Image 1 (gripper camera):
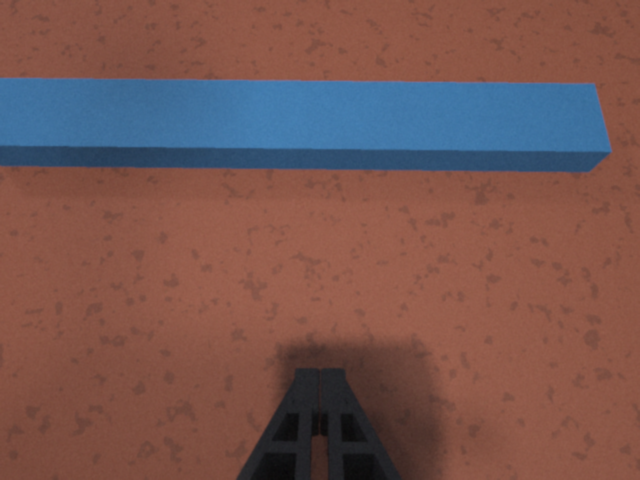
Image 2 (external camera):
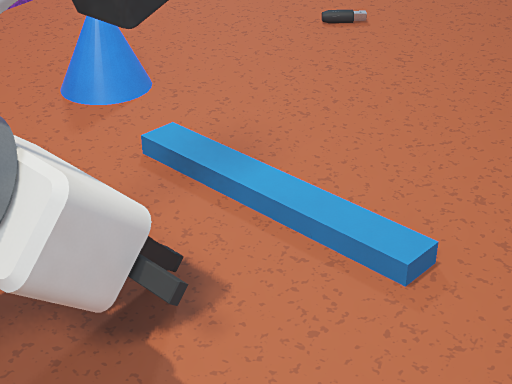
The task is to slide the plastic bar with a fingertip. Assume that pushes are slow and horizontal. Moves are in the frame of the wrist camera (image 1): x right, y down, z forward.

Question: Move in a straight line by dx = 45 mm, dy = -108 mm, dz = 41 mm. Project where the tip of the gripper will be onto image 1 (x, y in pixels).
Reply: (447, 42)

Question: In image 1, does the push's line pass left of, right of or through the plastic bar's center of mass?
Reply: Right of it

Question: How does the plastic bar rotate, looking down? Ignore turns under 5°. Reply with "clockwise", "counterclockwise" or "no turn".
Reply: counterclockwise
